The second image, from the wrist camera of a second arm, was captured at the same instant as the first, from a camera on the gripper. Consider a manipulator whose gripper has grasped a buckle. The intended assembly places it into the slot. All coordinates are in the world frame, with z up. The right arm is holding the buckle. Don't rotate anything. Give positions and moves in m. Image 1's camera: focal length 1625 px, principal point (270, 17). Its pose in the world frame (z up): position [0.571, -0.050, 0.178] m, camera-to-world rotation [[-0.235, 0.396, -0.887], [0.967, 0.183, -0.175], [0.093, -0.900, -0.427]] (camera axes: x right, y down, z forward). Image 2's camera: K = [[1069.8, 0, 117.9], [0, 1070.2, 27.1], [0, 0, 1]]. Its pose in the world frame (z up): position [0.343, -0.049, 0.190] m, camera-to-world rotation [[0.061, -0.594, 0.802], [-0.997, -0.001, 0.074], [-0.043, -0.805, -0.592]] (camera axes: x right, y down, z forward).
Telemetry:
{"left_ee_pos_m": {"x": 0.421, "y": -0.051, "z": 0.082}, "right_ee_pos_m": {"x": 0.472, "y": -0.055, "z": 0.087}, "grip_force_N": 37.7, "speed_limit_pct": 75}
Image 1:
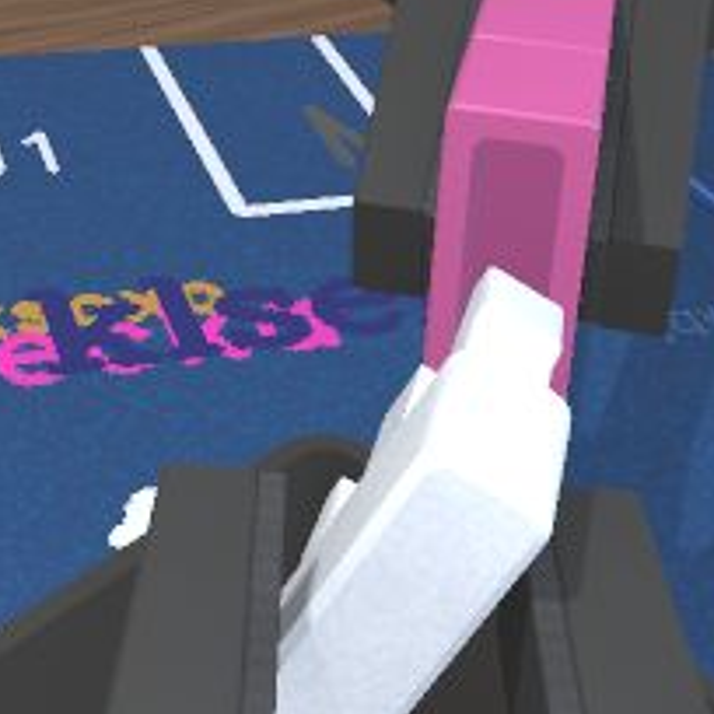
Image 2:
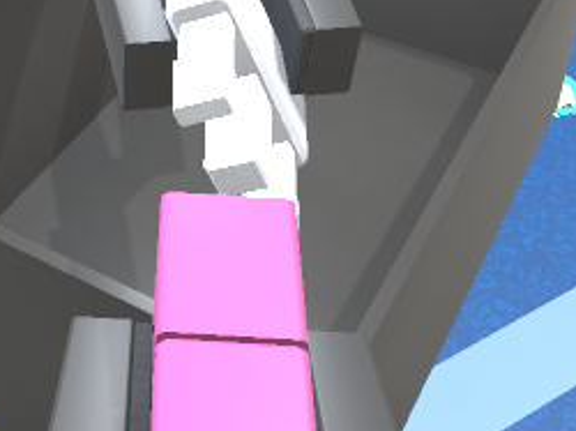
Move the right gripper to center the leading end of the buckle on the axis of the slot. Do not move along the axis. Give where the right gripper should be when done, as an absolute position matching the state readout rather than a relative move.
{"x": 0.472, "y": -0.051, "z": 0.087}

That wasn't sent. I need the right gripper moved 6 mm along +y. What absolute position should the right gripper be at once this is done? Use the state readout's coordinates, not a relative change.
{"x": 0.472, "y": -0.049, "z": 0.087}
